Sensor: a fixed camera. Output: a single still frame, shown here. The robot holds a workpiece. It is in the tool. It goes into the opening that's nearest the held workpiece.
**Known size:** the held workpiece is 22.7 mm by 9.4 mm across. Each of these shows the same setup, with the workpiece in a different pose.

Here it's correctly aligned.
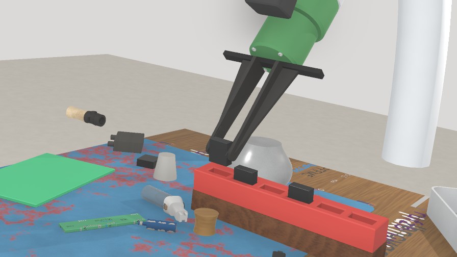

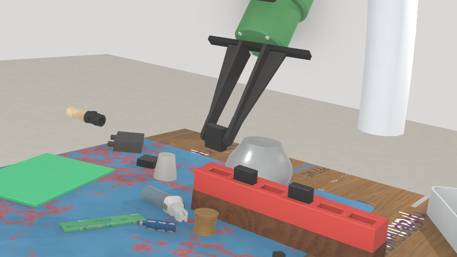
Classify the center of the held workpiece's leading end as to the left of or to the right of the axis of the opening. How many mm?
left, 5 mm

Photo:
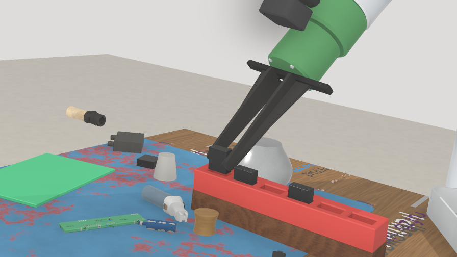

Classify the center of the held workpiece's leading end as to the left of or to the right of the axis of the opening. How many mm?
0 mm

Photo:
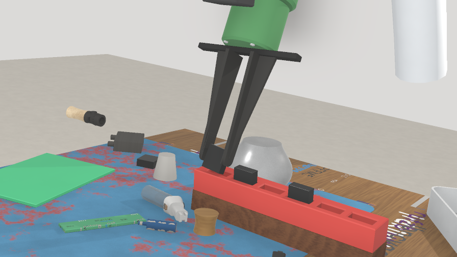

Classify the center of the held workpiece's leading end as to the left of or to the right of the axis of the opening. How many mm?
left, 8 mm
